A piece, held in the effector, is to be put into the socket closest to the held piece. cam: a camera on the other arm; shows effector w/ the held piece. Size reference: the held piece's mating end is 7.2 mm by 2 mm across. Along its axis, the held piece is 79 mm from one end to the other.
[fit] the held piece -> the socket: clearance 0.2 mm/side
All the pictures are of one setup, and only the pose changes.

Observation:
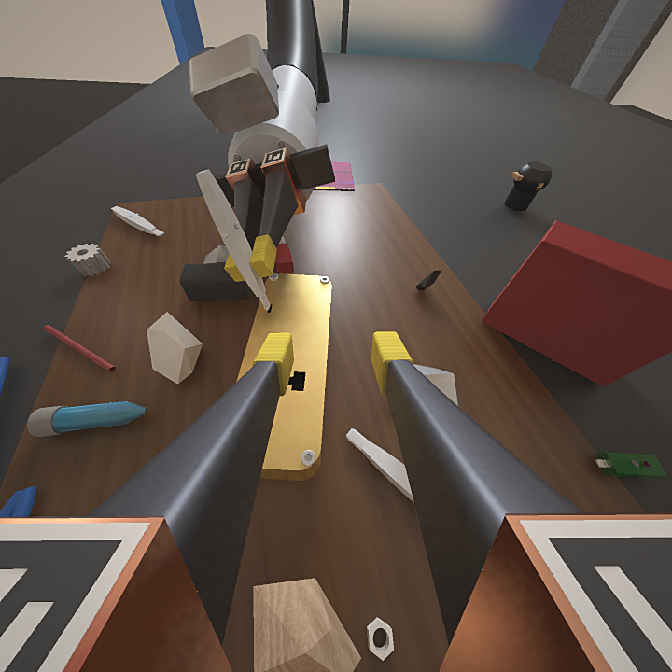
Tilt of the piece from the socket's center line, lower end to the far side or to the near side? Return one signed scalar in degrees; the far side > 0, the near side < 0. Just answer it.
-16
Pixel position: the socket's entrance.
(269, 308)
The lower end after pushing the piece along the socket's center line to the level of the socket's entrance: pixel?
(269, 311)

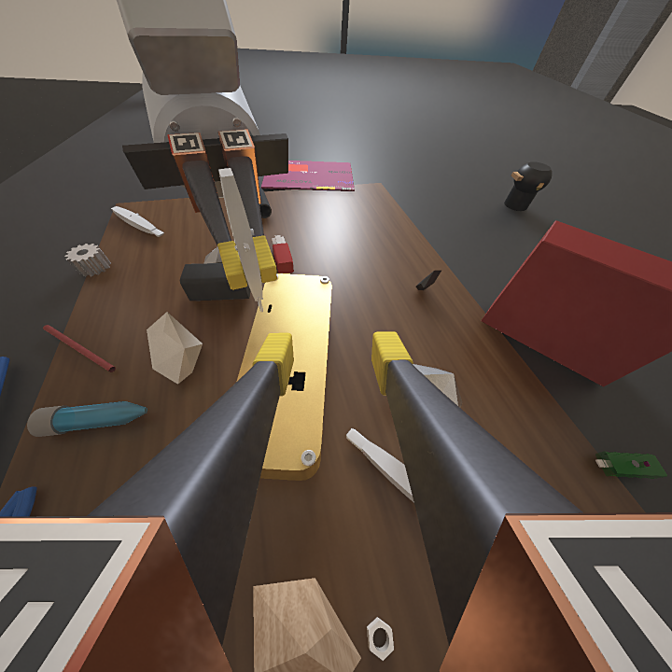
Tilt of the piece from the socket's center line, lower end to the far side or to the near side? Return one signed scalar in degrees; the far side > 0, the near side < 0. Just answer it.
4
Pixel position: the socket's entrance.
(269, 308)
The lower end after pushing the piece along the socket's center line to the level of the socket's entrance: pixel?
(264, 320)

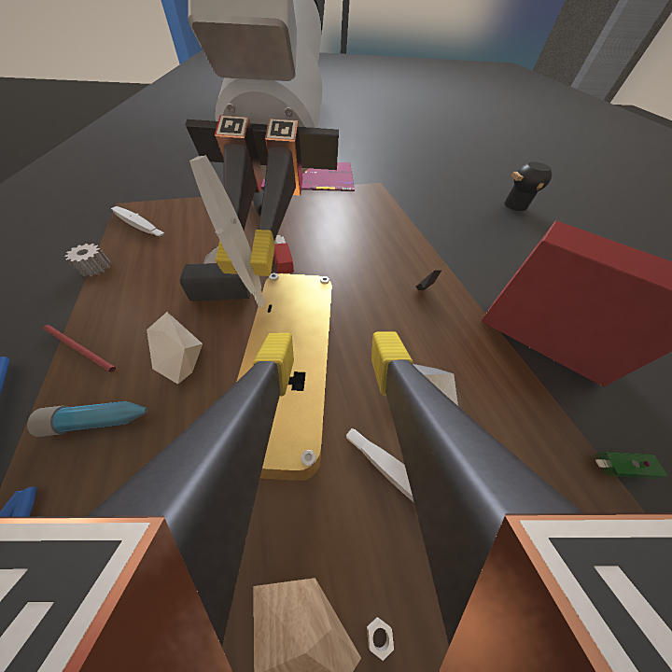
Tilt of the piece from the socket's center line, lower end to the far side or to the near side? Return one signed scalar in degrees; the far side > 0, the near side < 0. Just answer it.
-9
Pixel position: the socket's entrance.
(269, 308)
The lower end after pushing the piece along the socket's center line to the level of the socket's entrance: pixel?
(265, 315)

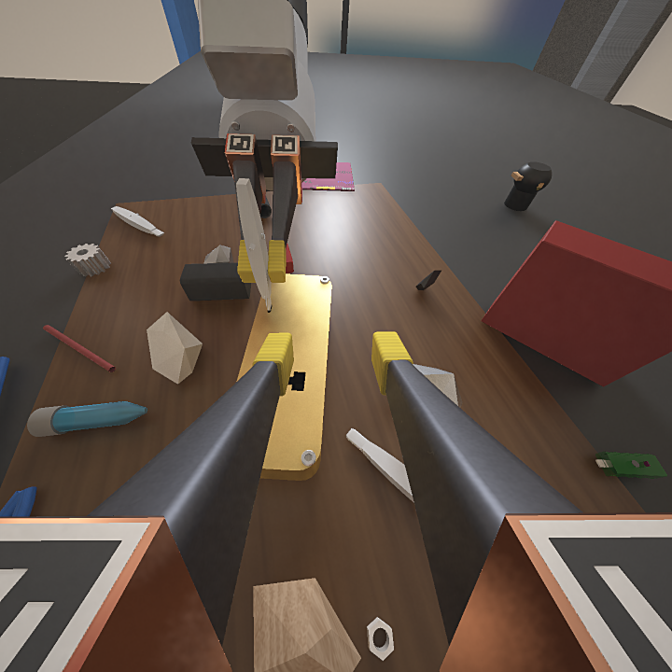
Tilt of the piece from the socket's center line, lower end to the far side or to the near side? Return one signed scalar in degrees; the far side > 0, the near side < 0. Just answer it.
0
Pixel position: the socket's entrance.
(269, 308)
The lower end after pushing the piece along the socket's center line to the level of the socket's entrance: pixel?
(269, 308)

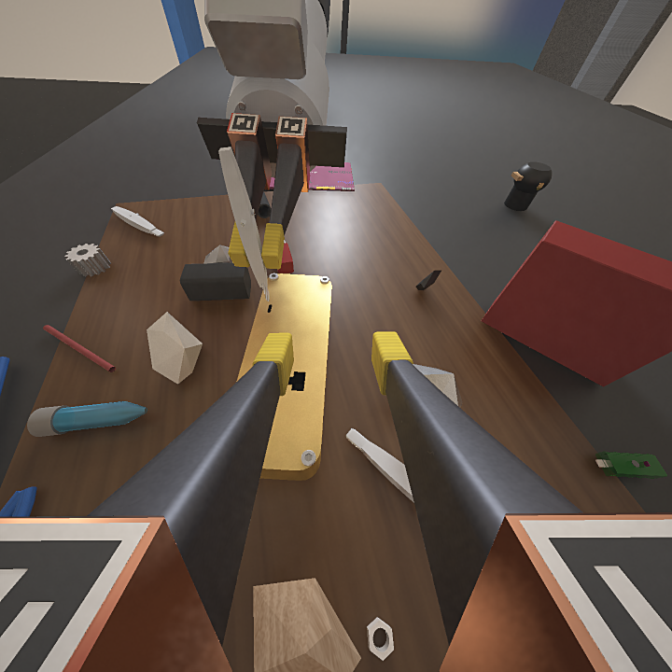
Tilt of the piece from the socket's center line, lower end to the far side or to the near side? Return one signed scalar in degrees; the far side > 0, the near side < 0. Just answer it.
-8
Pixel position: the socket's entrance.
(269, 308)
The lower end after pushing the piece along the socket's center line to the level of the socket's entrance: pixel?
(270, 310)

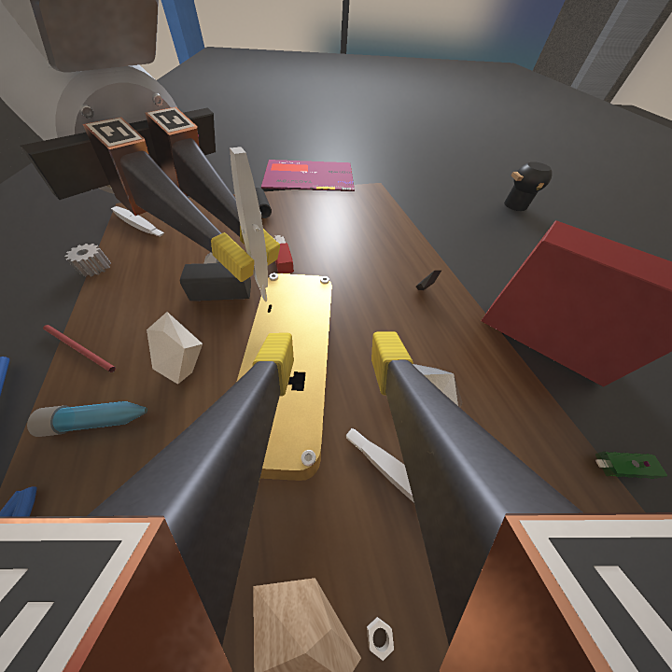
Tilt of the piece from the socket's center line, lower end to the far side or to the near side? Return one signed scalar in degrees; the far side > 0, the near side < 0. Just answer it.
1
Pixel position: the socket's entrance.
(269, 308)
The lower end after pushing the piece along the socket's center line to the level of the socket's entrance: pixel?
(268, 314)
